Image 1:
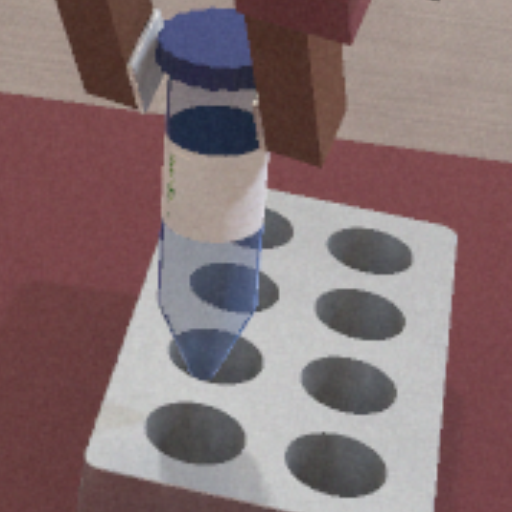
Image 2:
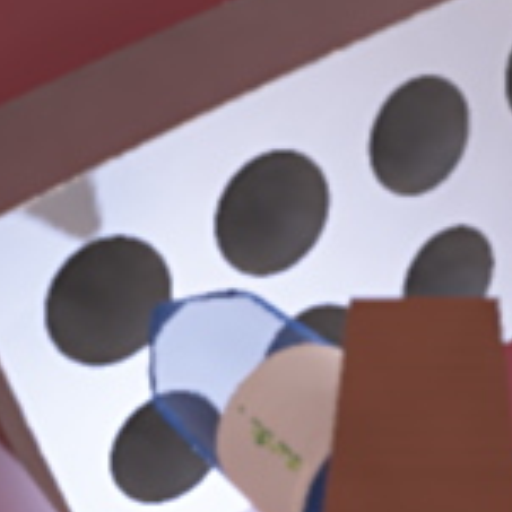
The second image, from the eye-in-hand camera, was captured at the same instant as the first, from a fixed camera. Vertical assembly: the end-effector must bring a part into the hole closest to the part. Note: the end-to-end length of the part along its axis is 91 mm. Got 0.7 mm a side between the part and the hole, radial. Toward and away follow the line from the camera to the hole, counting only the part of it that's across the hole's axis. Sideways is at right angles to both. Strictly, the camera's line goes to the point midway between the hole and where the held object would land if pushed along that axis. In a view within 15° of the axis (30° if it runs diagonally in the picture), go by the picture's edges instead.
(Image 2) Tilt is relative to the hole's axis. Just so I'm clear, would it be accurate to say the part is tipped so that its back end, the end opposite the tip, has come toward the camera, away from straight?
Yes
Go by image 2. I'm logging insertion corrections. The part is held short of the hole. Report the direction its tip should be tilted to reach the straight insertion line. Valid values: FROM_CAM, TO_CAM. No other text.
TO_CAM
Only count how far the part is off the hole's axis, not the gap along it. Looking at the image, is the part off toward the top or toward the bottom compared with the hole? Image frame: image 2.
It's off toward the top of the image.
